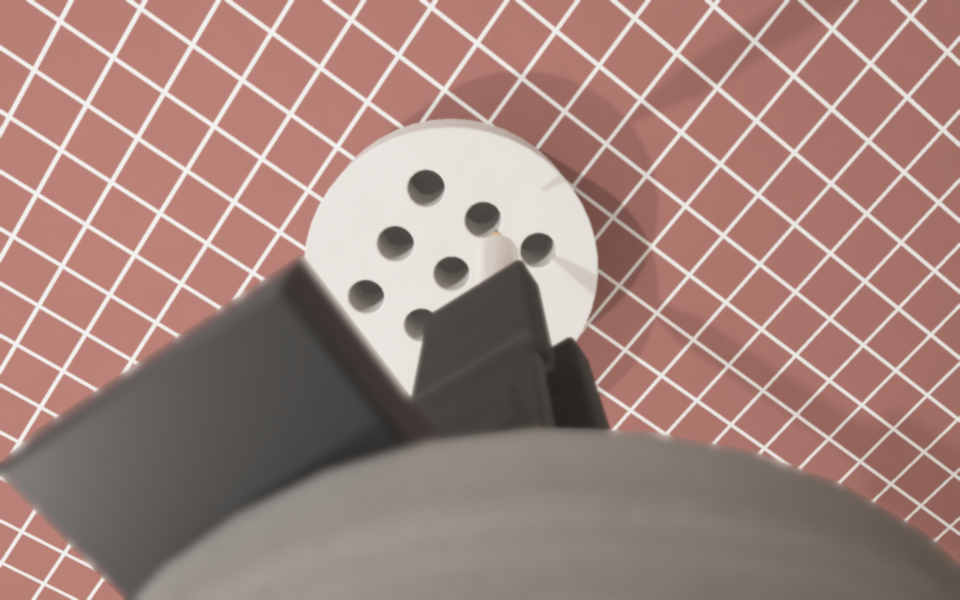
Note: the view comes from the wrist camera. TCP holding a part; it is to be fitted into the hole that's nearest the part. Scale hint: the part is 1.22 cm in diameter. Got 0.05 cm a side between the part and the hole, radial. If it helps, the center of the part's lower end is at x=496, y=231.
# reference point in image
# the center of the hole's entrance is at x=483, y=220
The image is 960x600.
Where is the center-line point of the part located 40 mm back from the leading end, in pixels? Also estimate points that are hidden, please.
x=498, y=266
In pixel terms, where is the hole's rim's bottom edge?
x=483, y=238
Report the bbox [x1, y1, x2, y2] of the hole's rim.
[465, 202, 501, 238]
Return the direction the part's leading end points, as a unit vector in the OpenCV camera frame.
[0.00, -0.33, 0.94]
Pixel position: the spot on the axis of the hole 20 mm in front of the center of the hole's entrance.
x=485, y=234
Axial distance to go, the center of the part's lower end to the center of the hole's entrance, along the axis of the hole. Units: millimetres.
Hard to tell from nearly end-on: about 0 to 25 mm. A look from the side would settle it.
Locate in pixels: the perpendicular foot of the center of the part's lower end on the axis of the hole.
x=485, y=232
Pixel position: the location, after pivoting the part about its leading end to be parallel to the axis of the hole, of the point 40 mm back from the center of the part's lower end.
x=504, y=266
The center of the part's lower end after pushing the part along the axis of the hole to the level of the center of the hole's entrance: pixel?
x=493, y=219
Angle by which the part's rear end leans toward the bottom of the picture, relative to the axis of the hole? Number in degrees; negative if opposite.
+0.1
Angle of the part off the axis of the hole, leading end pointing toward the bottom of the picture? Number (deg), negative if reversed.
-0.1
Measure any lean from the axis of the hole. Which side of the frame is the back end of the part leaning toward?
Left
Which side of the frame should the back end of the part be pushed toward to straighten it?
Right
